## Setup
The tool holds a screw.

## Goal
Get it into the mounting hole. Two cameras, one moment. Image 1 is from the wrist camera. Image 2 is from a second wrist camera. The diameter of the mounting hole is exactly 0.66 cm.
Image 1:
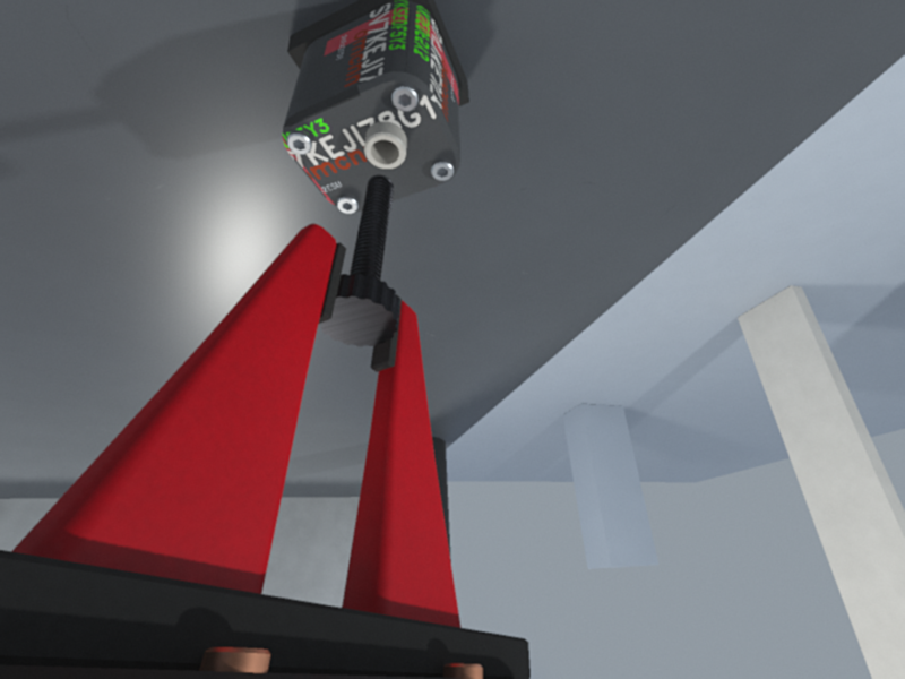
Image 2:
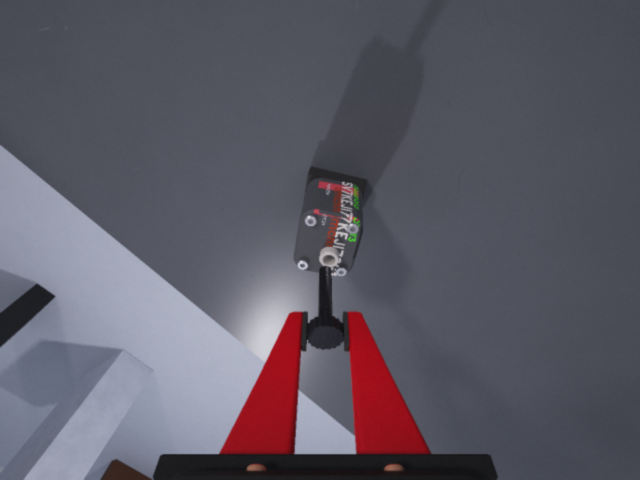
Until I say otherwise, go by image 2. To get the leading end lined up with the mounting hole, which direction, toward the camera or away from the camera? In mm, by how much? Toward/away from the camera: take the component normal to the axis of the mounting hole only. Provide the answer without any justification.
Away, 1.4 mm
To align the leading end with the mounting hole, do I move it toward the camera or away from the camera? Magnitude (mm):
Away, 1.4 mm
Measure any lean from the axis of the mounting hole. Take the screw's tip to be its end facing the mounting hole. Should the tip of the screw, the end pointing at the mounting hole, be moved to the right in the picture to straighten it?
Yes
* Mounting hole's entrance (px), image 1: (385,152)
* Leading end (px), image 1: (380,185)
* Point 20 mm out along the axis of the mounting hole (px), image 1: (379,213)
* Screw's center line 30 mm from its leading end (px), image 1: (363,285)
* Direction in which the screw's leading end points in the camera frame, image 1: [0.02, -0.81, 0.58]
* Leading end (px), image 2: (325,270)
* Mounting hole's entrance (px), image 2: (329,260)
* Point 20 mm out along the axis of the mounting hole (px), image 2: (326,288)
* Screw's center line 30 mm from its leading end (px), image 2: (325,319)
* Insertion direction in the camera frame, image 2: [0.07, -0.58, 0.81]
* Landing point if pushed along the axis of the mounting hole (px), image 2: (326,257)
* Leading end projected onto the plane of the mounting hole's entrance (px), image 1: (383,159)
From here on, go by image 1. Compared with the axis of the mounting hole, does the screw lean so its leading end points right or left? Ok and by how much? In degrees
Right, 3°
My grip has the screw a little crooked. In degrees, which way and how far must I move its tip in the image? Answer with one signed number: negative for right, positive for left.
3°
